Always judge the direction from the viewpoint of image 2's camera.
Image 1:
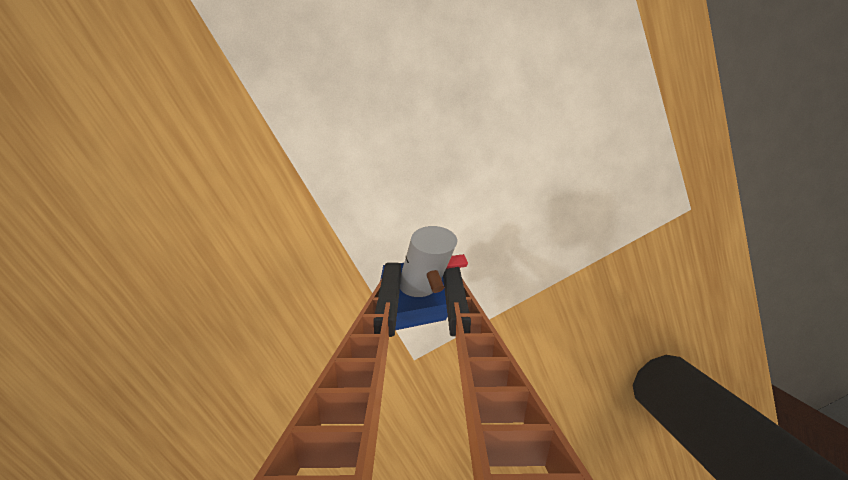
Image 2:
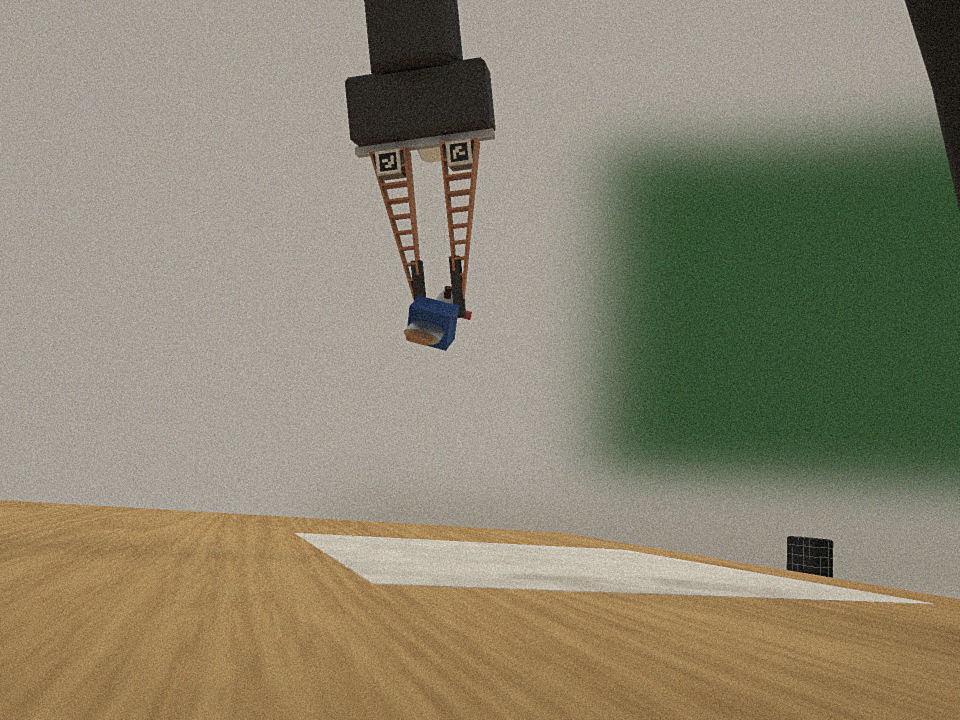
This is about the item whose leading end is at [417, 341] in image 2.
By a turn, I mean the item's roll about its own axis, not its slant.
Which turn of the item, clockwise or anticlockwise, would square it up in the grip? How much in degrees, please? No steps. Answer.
17° anticlockwise
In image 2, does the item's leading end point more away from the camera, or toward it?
toward
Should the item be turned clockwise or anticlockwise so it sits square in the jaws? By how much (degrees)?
17° anticlockwise
